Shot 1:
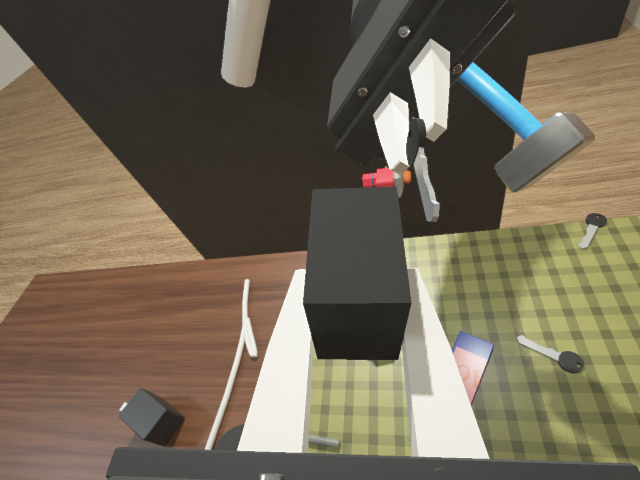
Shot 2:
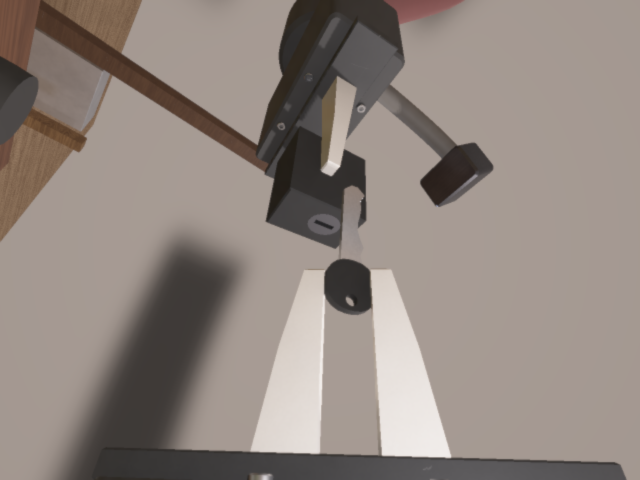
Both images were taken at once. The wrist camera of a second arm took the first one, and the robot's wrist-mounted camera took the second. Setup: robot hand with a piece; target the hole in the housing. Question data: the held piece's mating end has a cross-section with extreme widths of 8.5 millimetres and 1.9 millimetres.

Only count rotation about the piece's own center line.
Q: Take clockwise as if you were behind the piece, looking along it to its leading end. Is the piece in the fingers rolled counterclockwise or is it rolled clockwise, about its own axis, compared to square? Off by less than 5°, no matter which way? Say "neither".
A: Clockwise
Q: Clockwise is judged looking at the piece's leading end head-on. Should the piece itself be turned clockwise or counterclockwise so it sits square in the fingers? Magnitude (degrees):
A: 26° clockwise
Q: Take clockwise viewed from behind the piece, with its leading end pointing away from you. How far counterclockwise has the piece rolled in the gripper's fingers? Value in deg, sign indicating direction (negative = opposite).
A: -26
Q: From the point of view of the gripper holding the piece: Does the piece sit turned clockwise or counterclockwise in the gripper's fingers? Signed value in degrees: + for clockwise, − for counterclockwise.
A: 26
